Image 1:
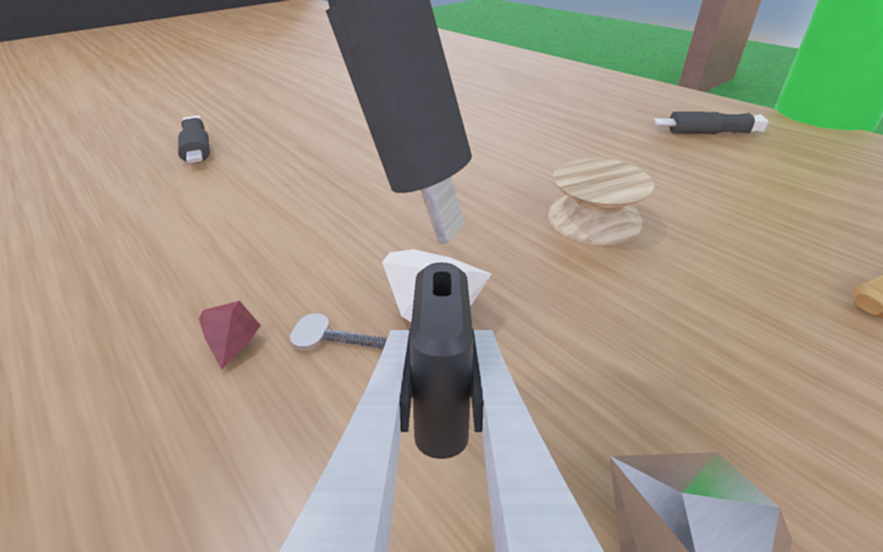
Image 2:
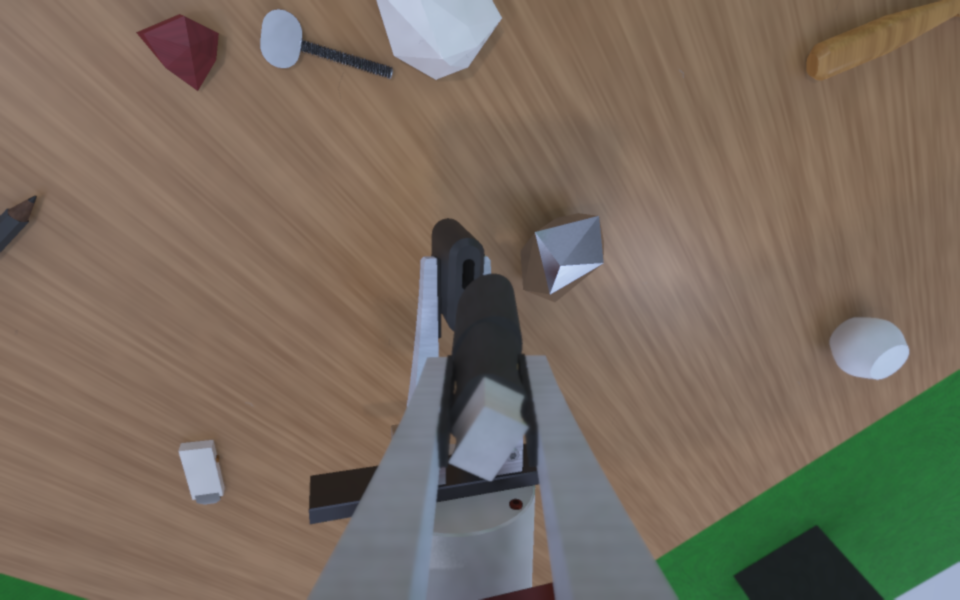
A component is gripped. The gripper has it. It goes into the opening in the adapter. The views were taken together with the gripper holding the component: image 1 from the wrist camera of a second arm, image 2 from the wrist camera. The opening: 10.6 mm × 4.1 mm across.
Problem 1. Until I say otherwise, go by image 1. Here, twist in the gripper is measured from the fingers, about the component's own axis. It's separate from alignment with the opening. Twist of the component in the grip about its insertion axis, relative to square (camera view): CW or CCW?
CW

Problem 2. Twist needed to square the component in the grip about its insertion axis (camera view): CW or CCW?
CCW

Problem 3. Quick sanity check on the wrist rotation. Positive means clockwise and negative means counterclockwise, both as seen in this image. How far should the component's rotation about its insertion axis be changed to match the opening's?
-25.7°

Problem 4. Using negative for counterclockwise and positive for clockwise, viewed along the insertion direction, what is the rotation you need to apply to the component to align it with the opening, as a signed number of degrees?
-25.7°

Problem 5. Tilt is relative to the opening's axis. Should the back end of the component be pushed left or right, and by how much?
Right, 16.8°

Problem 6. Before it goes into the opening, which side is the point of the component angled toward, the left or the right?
It's angled toward the right.

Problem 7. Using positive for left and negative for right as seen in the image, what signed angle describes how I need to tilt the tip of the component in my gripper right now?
16.8°

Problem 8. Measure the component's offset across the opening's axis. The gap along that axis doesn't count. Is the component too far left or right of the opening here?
right

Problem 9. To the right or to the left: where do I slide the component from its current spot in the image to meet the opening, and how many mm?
To the left, 2.0 mm
